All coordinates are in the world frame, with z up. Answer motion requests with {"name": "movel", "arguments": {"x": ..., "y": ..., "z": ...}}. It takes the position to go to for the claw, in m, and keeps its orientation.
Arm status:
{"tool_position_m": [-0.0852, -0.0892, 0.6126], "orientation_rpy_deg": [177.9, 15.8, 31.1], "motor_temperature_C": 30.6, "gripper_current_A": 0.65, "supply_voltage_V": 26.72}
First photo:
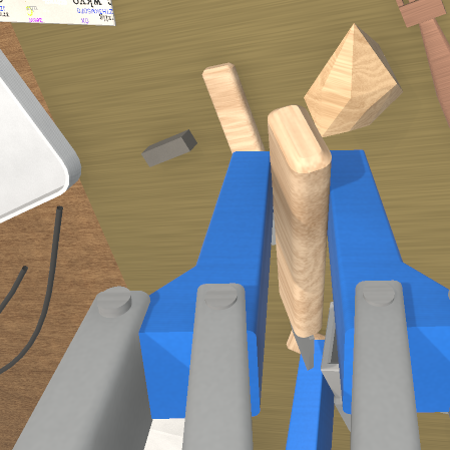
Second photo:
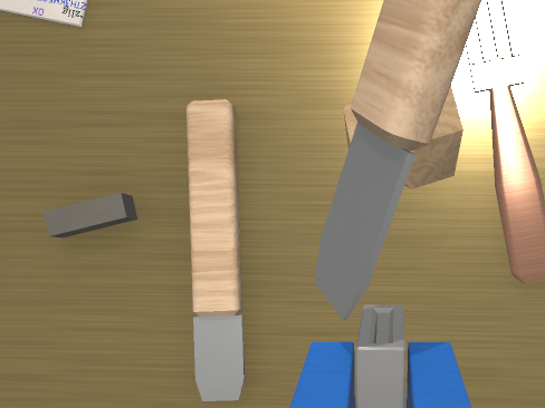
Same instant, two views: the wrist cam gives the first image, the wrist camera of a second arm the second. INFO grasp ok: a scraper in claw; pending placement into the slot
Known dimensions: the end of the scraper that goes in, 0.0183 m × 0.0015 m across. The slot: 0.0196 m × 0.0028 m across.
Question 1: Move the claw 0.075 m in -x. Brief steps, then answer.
Now at [-0.0852, -0.0892, 0.6126]
Move by [-0.0750, 0.0000, 0.0000]
x: -0.0852 - 0.0750 = -0.1602
y: -0.0892 + 0.0000 = -0.0892
z: 0.6126 + 0.0000 = 0.6126
=> {"name": "movel", "arguments": {"x": -0.1602, "y": -0.0892, "z": 0.6126}}
